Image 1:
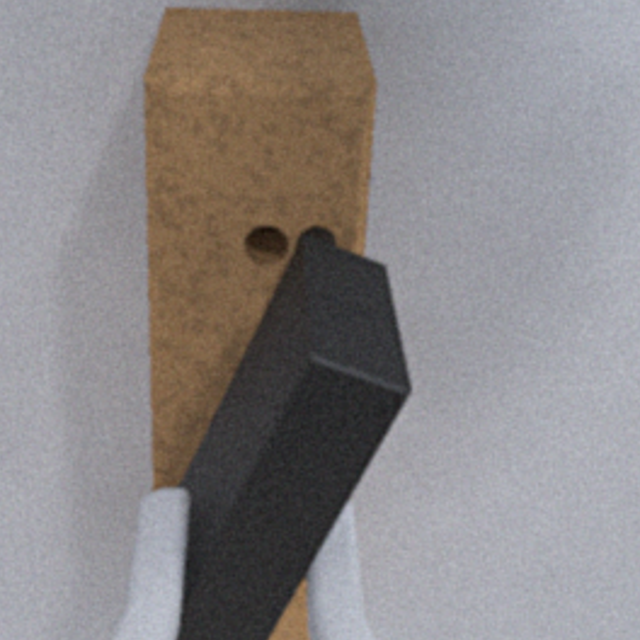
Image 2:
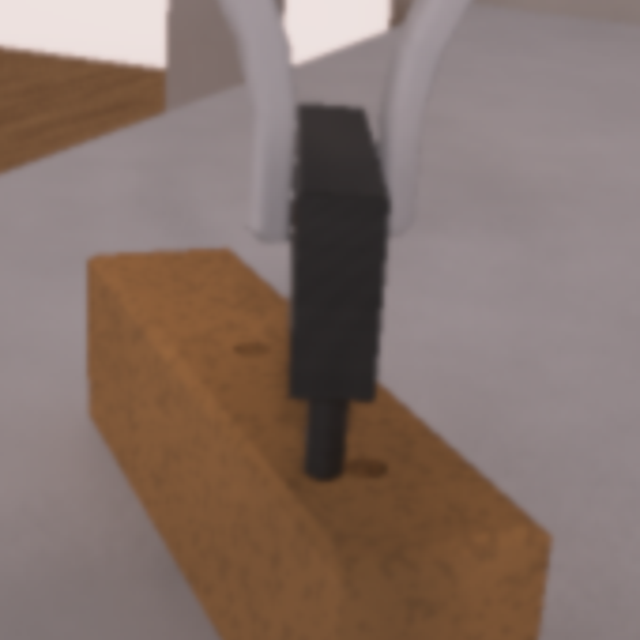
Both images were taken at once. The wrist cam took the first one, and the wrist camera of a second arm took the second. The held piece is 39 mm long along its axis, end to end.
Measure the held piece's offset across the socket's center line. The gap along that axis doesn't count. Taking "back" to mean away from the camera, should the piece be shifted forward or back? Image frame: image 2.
back
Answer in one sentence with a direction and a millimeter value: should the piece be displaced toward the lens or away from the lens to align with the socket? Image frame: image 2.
It should be displaced 1.7 mm away from the lens.
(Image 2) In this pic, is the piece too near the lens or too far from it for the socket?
Too near
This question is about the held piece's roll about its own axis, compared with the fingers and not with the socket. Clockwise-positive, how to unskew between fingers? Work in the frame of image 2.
-21°
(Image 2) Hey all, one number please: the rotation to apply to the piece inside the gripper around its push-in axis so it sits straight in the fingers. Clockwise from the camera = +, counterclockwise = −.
-21°
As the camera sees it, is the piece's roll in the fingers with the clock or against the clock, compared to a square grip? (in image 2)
with the clock
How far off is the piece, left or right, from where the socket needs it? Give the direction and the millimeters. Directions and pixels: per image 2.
2.5 mm right
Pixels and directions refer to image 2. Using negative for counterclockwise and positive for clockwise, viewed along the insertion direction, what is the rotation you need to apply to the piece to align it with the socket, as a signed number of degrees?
-21°
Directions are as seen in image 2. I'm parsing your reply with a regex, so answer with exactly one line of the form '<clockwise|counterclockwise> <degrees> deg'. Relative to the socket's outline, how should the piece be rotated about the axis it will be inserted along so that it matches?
counterclockwise 21 deg
